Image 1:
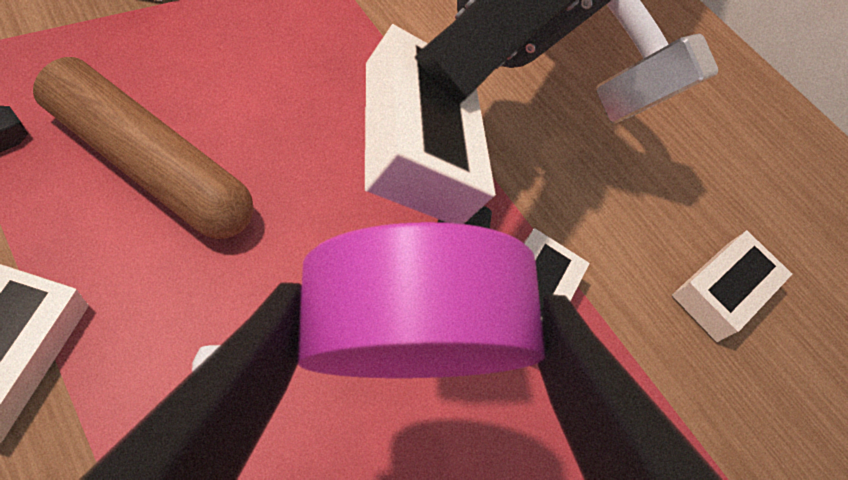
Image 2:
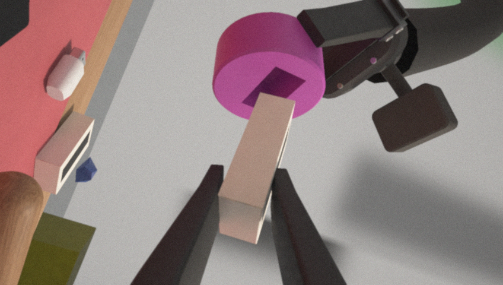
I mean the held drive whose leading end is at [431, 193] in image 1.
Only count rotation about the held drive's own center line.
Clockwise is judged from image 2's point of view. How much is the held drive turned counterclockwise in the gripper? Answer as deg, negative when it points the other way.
-1
